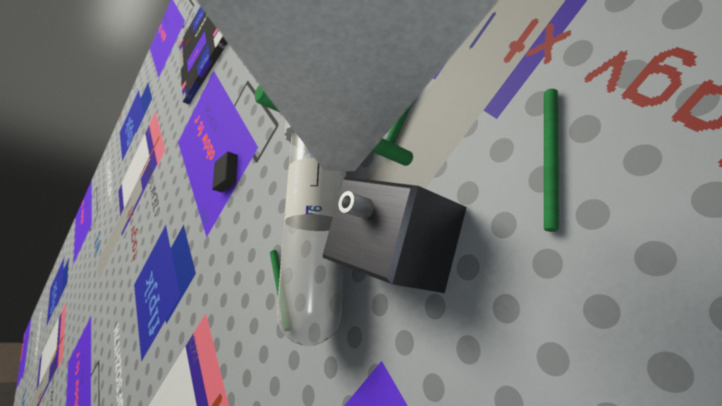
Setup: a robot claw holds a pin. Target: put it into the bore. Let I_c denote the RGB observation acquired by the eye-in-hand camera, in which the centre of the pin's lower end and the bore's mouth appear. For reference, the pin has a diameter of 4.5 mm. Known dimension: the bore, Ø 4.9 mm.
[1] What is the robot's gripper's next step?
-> Shift the pin 19.7 mm toward the bottom of the picture and 26.7 mm further from the camera. Then push it straight in.
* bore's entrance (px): (346, 201)
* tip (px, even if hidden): (408, 158)
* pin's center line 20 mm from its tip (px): (358, 136)
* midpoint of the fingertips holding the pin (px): (340, 133)
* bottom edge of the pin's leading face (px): (406, 164)
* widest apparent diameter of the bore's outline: 14 px
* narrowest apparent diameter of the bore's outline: 9 px
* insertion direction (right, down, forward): [0.71, 0.24, 0.66]
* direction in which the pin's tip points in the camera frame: [0.70, 0.21, 0.68]
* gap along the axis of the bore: 6.6 mm
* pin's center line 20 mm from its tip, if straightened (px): (358, 134)
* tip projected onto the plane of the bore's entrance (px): (422, 166)
